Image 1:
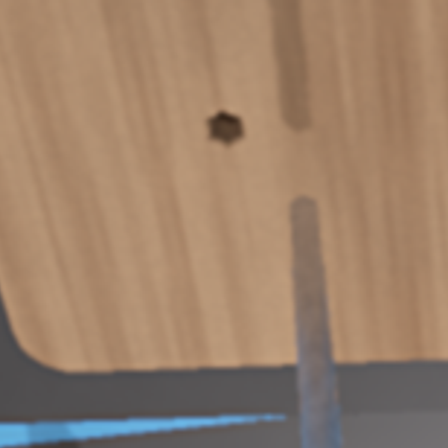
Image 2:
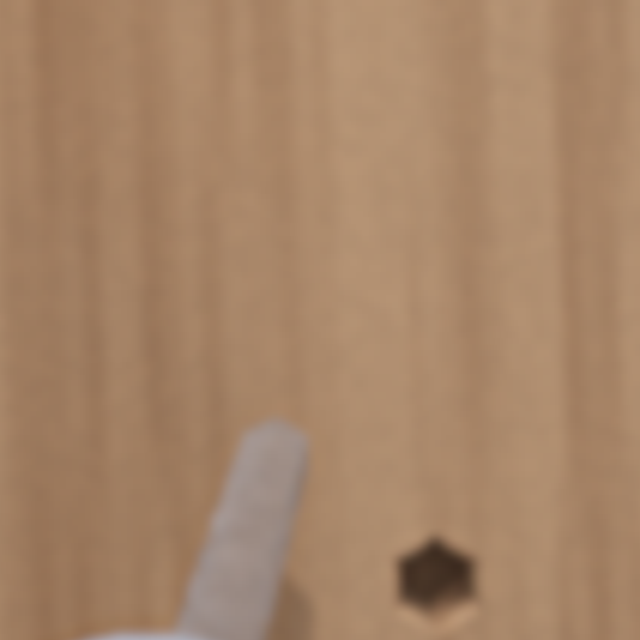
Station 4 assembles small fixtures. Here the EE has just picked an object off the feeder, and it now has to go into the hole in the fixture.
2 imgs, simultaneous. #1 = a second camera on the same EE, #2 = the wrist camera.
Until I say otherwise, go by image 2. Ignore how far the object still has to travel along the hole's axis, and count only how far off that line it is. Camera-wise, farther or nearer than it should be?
Nearer

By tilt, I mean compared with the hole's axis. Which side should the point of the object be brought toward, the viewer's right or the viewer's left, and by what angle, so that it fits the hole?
The viewer's left, 7°

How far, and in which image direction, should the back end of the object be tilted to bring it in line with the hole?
7° to the right

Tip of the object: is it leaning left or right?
Right.

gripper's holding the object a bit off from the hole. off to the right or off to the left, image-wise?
to the left

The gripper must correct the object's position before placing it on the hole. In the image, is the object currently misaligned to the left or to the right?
To the left
